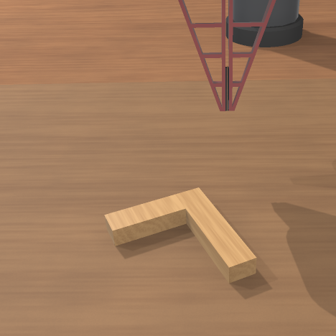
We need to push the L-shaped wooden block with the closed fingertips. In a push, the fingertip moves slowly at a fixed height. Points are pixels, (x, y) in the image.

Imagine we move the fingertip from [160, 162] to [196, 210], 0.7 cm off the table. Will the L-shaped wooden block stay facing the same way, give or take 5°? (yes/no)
no

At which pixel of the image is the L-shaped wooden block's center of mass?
[186, 226]

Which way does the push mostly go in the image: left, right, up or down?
down
